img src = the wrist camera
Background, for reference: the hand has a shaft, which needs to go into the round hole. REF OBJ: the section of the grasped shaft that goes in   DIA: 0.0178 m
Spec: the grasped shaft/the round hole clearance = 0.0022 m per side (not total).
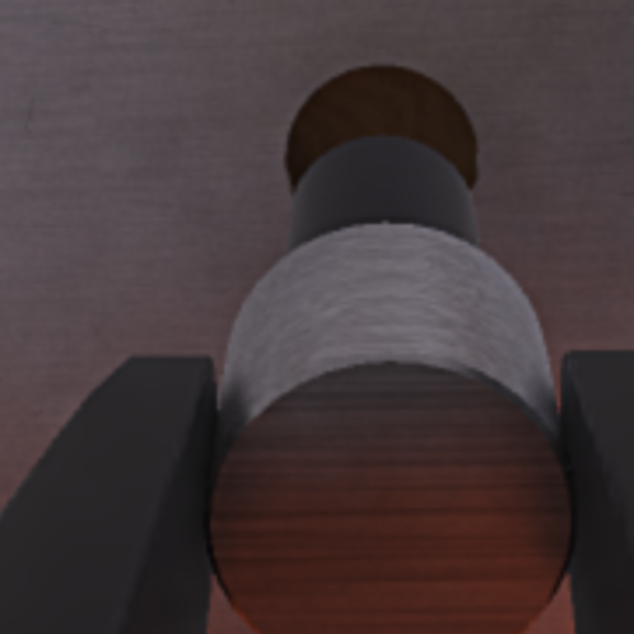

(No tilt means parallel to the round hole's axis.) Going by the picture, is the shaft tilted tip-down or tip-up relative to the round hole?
tip-up
